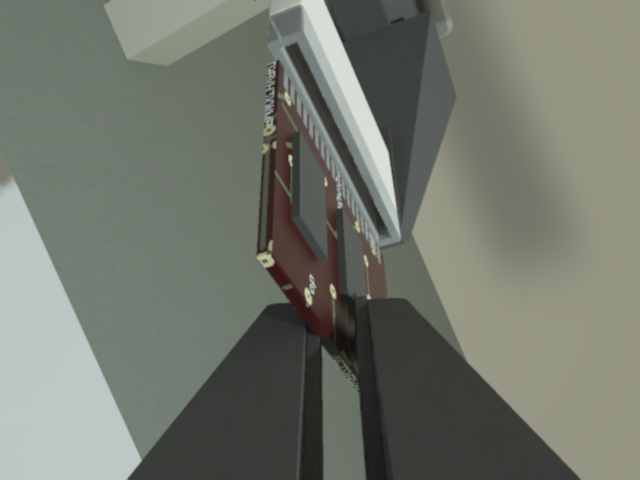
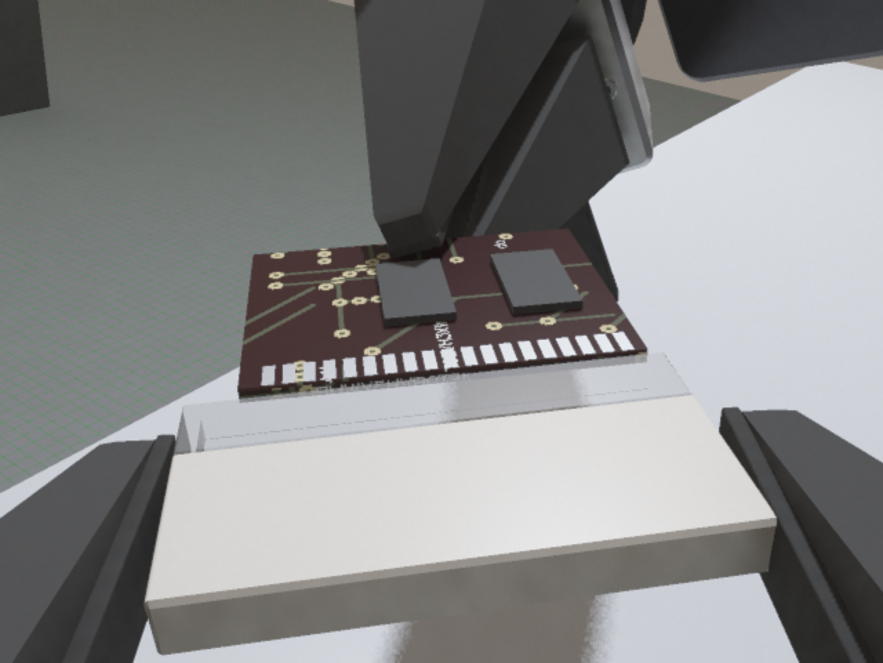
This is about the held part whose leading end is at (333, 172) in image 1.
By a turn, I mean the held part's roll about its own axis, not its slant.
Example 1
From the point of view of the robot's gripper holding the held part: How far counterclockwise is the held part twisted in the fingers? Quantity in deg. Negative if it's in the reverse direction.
20
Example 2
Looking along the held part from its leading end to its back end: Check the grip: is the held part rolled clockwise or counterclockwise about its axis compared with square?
clockwise
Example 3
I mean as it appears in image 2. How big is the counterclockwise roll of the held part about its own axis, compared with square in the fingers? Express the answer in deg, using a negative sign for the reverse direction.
-20
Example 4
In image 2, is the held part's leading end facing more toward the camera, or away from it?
toward
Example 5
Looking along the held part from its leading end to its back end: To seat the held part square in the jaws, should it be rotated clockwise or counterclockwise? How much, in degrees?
20° counterclockwise
